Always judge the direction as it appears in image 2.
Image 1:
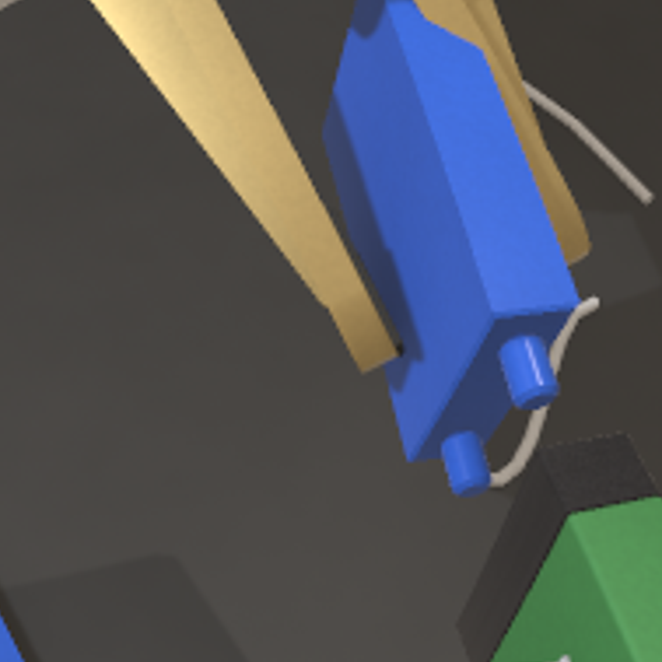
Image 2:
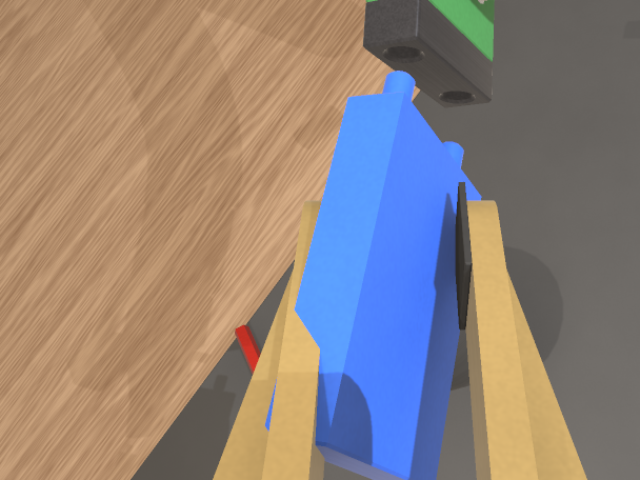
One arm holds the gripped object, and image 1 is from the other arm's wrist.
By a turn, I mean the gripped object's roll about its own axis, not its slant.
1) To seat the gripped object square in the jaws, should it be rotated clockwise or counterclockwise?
clockwise
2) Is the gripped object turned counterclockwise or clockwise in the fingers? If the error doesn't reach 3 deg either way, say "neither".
counterclockwise
